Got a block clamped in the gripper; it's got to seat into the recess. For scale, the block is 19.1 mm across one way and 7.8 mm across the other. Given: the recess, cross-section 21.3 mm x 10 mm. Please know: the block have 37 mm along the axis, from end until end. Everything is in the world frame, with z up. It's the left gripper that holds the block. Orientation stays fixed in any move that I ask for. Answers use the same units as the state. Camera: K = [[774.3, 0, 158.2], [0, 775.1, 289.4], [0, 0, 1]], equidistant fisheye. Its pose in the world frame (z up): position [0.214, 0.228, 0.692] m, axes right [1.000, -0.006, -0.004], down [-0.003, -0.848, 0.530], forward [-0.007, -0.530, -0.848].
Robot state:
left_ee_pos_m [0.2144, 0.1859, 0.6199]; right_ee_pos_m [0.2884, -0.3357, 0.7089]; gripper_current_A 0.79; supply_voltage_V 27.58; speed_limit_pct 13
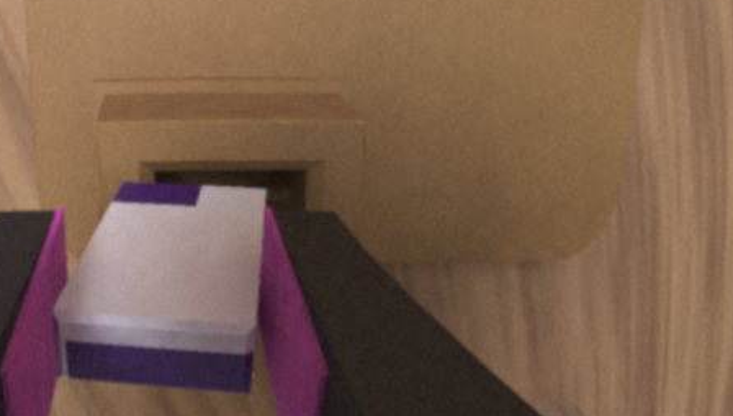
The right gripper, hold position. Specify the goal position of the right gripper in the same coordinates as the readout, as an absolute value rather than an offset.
[0.2884, -0.3357, 0.7089]
